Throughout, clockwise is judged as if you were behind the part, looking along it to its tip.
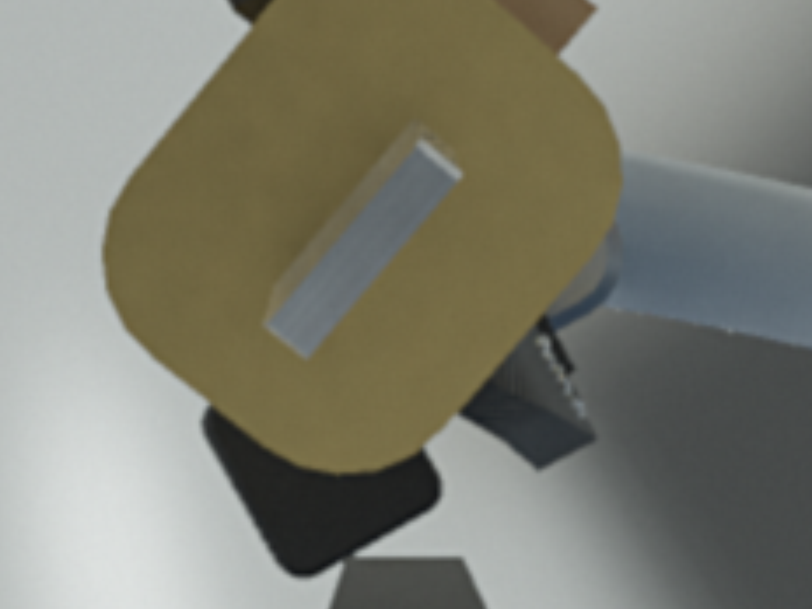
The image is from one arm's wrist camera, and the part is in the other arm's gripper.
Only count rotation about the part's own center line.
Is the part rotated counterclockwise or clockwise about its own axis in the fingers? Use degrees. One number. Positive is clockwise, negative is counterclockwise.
21

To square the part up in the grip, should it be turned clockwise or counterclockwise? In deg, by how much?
Counterclockwise, 21°
